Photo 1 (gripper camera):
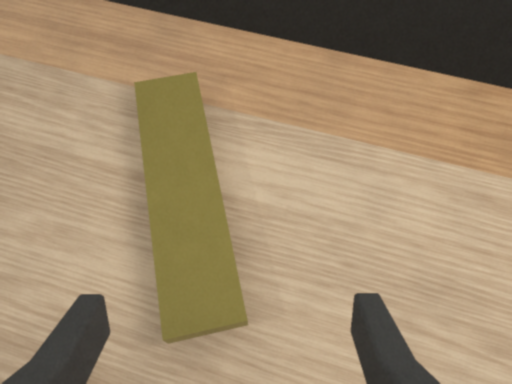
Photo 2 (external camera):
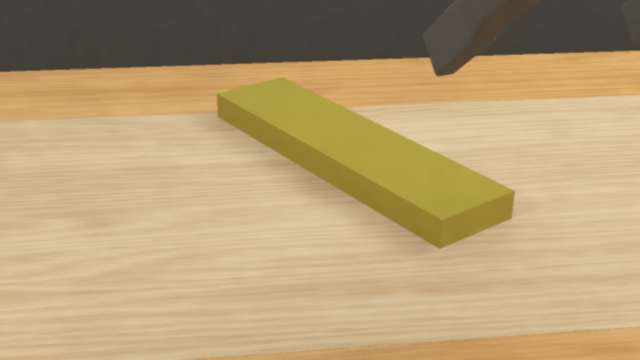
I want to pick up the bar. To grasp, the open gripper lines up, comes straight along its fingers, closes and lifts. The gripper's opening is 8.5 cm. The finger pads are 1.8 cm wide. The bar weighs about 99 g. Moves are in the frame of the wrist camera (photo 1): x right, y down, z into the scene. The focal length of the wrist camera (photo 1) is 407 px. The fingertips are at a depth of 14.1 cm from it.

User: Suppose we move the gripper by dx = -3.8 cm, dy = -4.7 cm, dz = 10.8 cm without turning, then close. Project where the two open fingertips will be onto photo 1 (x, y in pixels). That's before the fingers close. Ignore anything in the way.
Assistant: (109, 185) and (247, 184)

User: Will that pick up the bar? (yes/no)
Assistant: yes
